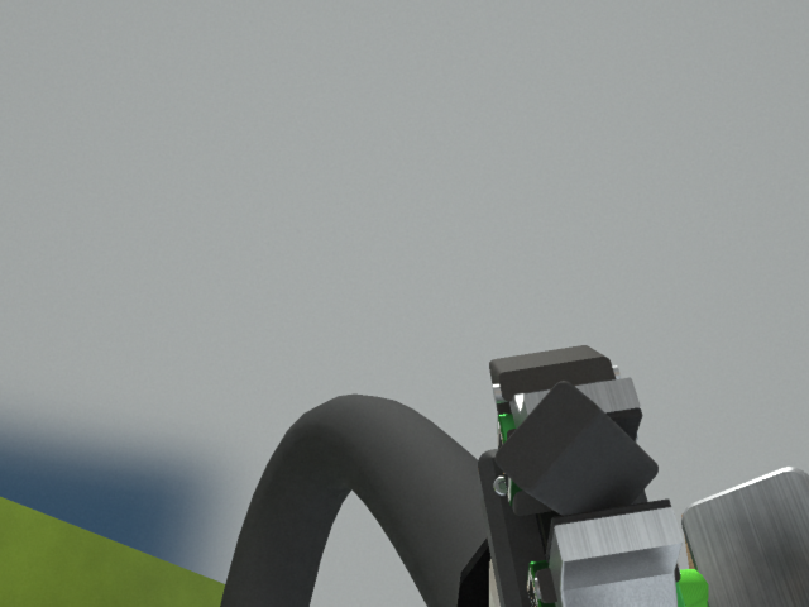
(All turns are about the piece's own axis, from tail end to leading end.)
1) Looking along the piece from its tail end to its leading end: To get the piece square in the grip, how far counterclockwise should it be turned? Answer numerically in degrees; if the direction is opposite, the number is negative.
32

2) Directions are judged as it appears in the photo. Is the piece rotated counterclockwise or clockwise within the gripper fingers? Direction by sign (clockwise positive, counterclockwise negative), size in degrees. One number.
-32

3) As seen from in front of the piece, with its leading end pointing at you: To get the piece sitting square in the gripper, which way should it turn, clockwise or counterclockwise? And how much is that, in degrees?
32° clockwise
